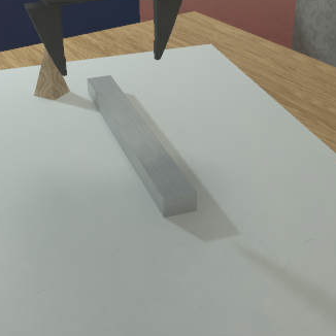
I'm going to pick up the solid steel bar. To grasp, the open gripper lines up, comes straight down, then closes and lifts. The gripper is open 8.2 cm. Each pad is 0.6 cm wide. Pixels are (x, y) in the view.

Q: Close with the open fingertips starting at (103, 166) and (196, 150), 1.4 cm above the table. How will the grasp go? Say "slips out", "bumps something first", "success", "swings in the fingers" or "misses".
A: swings in the fingers
